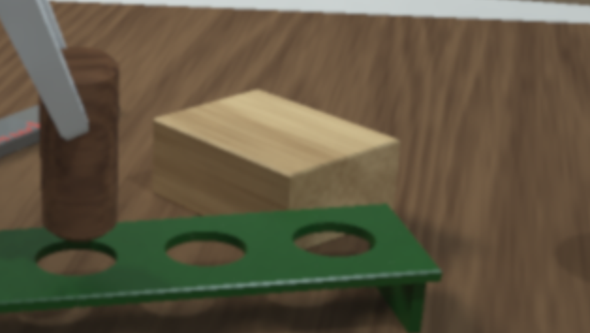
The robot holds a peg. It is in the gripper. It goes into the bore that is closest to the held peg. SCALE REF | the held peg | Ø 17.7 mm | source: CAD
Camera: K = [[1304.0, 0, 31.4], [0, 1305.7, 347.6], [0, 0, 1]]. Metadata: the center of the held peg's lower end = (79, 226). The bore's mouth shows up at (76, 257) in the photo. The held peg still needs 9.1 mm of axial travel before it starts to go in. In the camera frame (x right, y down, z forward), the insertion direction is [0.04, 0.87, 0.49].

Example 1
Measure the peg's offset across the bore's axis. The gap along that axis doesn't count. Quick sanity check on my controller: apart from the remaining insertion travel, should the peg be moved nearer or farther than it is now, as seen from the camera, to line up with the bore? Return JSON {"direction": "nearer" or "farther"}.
{"direction": "farther"}

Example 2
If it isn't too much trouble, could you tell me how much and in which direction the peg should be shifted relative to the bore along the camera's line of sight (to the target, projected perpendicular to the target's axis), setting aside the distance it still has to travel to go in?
3 mm away from the camera

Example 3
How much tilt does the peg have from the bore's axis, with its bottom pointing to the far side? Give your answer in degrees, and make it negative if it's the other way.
6
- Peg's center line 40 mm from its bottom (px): (78, 65)
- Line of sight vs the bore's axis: 65 deg
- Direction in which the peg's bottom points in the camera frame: [0.03, 0.82, 0.58]
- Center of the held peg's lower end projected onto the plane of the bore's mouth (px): (80, 262)
